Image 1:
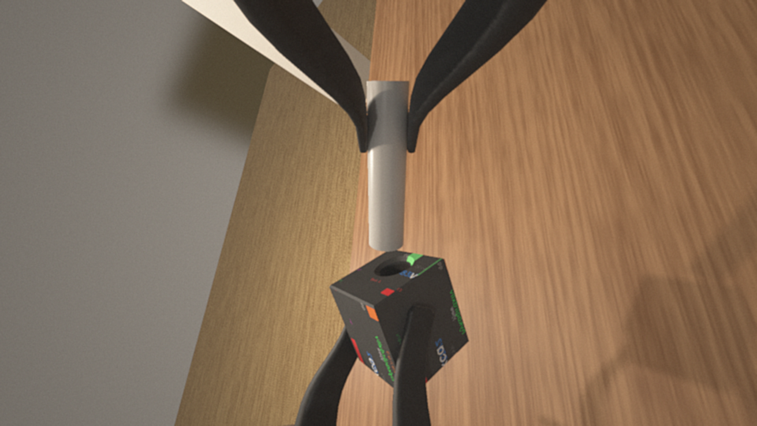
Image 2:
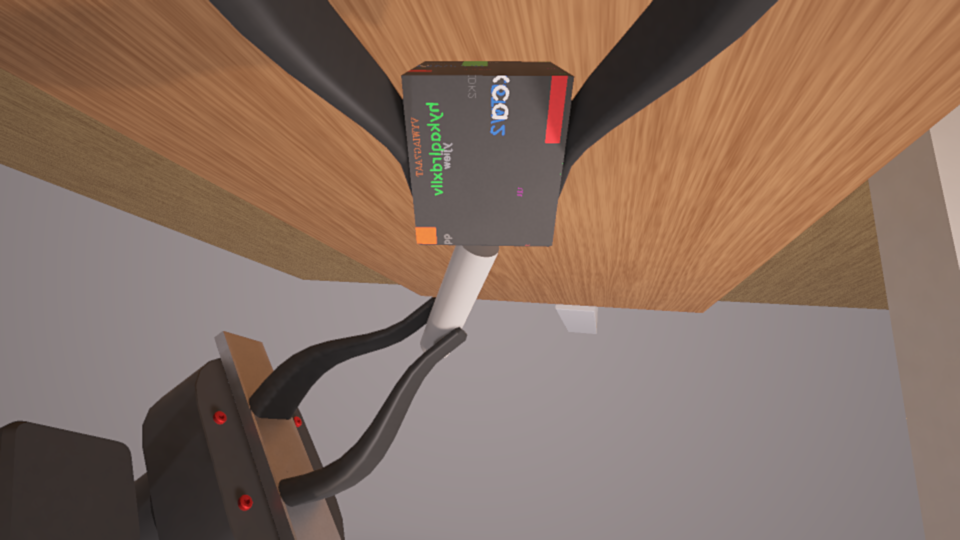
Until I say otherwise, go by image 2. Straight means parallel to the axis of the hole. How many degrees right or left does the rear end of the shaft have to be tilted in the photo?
18° right.

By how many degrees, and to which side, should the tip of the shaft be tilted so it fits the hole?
18° to the left

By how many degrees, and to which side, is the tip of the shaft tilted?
18° to the right

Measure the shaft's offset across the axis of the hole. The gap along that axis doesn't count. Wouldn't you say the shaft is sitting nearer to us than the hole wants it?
Yes

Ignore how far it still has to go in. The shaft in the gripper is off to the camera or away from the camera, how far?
To the camera, 0.8 mm.

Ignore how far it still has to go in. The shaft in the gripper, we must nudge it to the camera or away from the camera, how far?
Away from the camera, 0.8 mm.

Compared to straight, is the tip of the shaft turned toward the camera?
Yes

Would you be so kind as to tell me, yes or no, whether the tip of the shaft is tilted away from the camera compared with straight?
No

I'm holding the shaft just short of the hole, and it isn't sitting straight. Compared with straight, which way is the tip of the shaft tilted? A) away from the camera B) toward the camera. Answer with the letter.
B

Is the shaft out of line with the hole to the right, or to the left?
left
